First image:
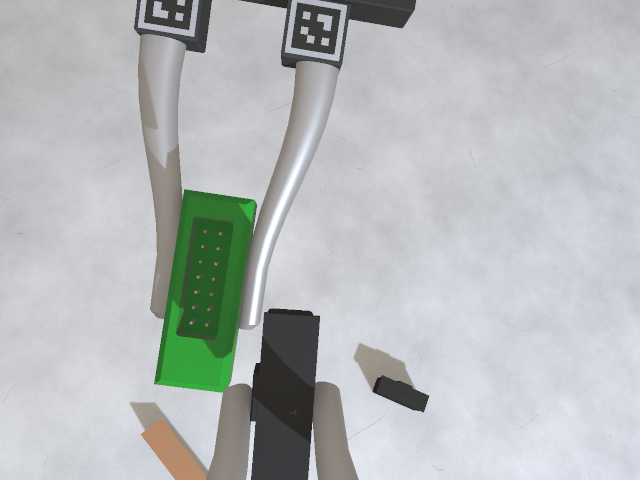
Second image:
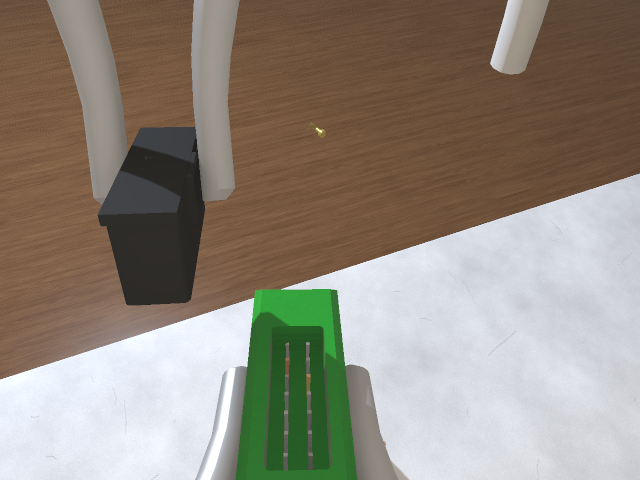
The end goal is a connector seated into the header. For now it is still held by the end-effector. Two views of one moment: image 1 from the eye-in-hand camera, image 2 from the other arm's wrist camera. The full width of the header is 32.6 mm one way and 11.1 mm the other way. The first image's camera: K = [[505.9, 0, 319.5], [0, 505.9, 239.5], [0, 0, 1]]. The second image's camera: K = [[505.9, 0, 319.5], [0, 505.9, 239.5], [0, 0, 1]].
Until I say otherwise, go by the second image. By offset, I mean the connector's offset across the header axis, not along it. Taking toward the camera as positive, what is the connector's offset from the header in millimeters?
-23.5 mm

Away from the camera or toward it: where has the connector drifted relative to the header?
Away from it

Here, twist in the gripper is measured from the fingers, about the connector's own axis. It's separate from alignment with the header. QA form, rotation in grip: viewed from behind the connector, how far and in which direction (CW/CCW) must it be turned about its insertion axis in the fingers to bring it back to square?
5° CCW

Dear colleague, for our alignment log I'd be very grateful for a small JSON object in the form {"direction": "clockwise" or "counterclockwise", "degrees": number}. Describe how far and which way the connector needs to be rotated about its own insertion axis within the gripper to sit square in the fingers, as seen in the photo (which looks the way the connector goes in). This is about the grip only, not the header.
{"direction": "counterclockwise", "degrees": 5}

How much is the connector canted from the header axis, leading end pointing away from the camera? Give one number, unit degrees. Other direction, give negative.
0

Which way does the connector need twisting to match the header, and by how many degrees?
Clockwise, 4°

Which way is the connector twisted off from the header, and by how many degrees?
Counterclockwise, 4°

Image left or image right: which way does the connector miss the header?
Image left

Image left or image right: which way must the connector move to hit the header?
Image right
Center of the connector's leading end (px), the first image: [285, 377]
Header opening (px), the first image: [204, 278]
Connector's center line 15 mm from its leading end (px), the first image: [285, 394]
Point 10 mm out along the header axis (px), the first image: [198, 279]
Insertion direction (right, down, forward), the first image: [-0.07, 0.03, 1.00]
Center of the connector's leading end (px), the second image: [170, 250]
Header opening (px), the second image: [297, 387]
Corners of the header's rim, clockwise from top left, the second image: [271, 326], [323, 325], [333, 469], [263, 470]
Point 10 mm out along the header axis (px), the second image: [297, 349]
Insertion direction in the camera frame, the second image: [-0.02, 0.83, 0.56]
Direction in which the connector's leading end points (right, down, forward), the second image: [-0.02, 0.83, 0.56]
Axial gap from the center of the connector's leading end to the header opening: 17.4 mm
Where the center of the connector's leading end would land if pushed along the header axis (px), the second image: [182, 316]
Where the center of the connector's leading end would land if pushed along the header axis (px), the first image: [285, 362]
